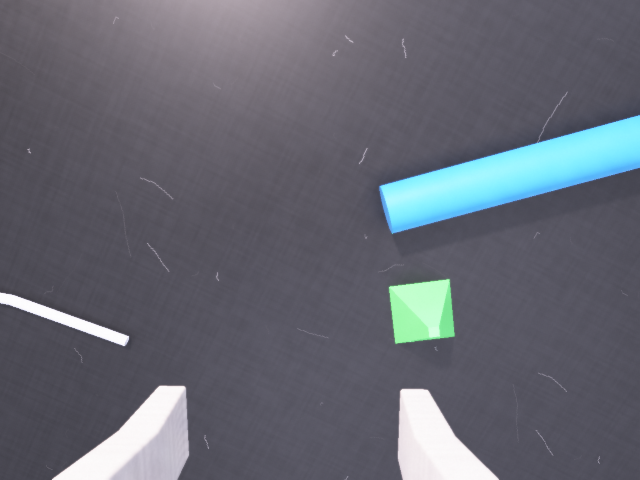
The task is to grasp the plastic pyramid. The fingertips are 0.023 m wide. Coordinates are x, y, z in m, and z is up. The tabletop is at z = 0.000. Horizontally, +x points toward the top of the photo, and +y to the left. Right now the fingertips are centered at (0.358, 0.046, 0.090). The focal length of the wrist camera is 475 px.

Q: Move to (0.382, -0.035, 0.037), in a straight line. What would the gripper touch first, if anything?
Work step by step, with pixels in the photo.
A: Path of the gripper's tip: (292, 423) to (505, 296)
Height above the table: 0.090 m to 0.037 m
Nothing is in the way.
Answer: Nothing

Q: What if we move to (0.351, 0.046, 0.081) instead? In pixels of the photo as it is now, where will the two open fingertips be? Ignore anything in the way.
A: (197, 425) and (394, 428)
